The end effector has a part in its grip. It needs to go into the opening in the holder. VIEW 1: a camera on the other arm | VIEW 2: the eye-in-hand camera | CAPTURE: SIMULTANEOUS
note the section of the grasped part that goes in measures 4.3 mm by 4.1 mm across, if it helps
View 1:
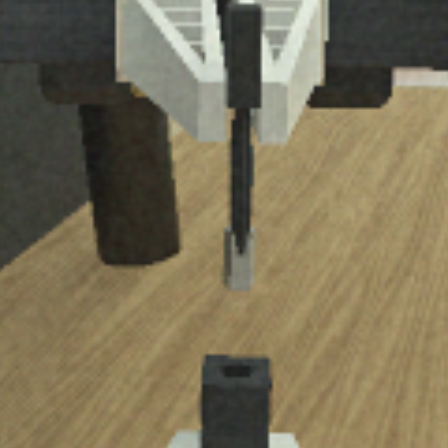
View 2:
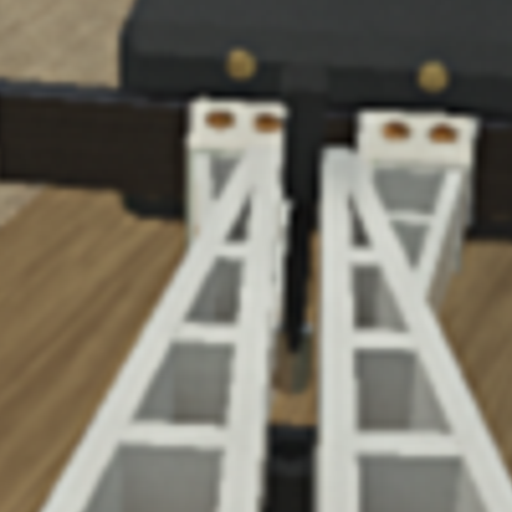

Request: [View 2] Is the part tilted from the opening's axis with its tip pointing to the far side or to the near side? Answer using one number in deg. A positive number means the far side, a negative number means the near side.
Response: -1
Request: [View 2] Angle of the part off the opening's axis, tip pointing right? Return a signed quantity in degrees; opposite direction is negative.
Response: 0
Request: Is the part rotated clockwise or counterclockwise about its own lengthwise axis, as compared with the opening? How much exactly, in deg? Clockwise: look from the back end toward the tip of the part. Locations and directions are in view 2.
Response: Unclear from this view: probably between 30° clockwise and 23° counterclockwise. I'd look again from closer, or from another side.
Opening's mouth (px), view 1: (236, 370)
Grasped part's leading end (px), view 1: (238, 285)
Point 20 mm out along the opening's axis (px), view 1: (240, 232)
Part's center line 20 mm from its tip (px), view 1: (241, 143)
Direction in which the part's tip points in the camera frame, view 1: [-0.02, 0.93, 0.38]
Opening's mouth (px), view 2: (290, 448)
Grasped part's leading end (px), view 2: (291, 386)
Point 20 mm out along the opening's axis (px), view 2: (295, 308)
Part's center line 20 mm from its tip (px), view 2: (298, 232)
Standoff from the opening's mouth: 11 mm
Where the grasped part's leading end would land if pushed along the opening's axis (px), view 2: (288, 463)
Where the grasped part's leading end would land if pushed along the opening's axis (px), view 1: (236, 361)
